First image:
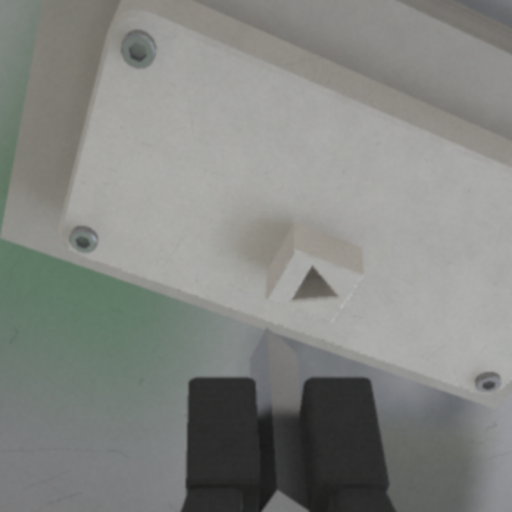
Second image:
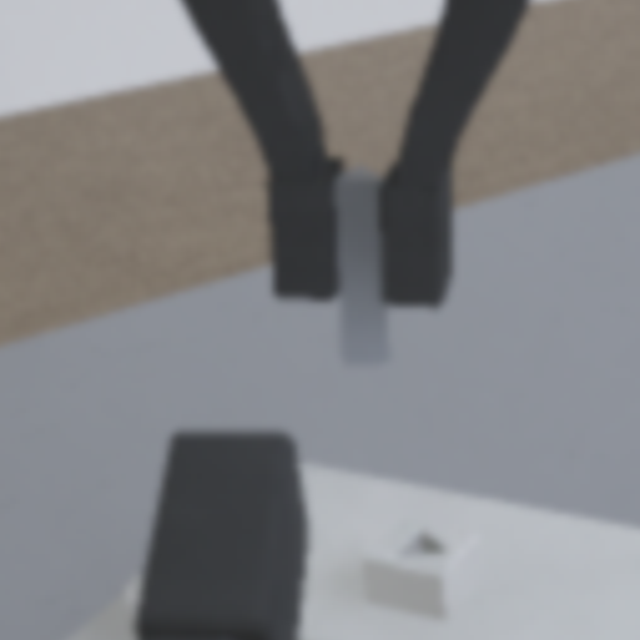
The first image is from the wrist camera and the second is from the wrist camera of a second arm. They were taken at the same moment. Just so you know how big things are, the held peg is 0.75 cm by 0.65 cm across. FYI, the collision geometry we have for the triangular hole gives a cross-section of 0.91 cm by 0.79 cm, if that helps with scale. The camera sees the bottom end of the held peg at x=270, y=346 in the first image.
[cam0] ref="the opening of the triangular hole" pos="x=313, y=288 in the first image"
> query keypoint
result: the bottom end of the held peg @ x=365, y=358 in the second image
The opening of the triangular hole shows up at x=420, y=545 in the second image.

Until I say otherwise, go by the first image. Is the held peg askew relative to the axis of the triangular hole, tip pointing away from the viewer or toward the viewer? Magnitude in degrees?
Toward, 2°
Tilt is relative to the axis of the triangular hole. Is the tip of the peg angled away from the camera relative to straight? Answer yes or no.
no
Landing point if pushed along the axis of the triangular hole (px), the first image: x=275, y=239
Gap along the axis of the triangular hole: 28 mm
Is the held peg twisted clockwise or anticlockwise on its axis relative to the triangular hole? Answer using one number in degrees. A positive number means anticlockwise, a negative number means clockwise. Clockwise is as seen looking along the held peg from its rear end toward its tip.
+2
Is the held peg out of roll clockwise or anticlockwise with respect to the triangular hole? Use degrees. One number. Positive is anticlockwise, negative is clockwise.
+2
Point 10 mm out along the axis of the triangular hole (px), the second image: x=415, y=491
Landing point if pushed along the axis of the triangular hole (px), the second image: x=382, y=511
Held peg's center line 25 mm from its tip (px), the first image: x=279, y=477
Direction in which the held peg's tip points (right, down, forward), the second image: [-0.02, 0.84, 0.55]
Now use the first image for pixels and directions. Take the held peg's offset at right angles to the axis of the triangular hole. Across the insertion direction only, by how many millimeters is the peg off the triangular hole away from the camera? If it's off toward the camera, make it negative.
-11 mm
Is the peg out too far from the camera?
No
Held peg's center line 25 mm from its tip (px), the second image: x=360, y=206
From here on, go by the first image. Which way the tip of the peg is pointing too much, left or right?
It points too much to the left.
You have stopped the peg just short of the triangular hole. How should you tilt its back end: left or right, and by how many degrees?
Left, 5°
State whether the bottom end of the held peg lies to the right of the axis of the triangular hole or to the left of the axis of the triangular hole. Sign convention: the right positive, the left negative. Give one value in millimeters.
-7
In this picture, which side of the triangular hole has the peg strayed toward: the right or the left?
It has strayed toward the left.
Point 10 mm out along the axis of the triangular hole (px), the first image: x=313, y=323
